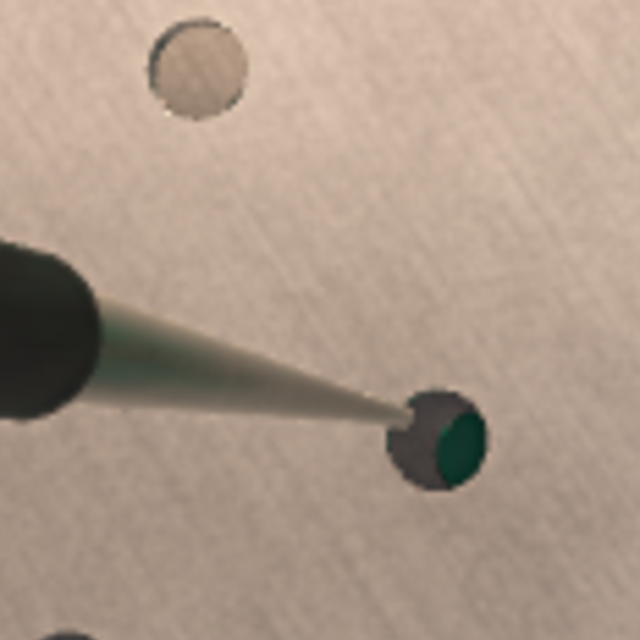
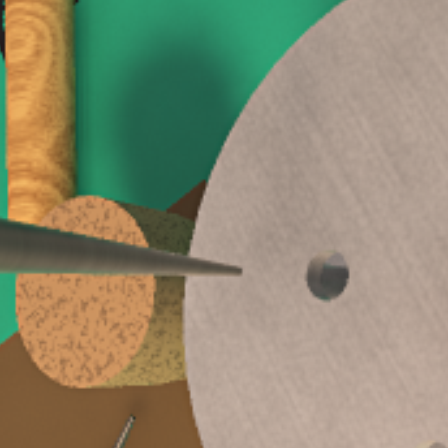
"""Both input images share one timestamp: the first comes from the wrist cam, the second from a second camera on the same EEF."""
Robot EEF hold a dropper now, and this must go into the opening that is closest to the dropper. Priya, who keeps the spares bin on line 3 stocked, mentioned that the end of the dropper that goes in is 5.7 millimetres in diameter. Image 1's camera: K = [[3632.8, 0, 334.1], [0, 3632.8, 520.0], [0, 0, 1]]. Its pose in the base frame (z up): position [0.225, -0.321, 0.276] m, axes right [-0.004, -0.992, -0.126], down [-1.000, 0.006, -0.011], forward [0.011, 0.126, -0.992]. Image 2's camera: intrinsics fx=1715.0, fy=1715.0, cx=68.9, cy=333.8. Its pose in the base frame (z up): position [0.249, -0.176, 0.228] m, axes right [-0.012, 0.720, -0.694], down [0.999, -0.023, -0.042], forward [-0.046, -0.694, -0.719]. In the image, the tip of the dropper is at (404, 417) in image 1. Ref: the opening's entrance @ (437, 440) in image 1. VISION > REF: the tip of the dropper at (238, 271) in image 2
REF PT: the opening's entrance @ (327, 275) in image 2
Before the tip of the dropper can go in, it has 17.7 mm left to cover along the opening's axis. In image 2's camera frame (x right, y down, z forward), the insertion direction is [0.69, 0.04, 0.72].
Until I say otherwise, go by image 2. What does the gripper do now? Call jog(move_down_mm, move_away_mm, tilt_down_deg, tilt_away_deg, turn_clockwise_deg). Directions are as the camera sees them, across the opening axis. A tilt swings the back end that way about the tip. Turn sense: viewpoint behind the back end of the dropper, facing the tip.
jog(-0.7, 0.2, 0, 11, 0)
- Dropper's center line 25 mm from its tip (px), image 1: (259, 386)
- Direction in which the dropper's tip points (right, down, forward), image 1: [0.31, 0.04, 0.95]
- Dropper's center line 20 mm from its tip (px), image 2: (150, 261)
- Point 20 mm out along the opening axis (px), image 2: (225, 263)
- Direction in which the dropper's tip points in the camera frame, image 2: [0.55, 0.02, 0.84]
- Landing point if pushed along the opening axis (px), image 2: (327, 281)
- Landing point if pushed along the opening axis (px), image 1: (435, 428)

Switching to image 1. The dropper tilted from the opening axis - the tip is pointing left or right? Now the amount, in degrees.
11° right
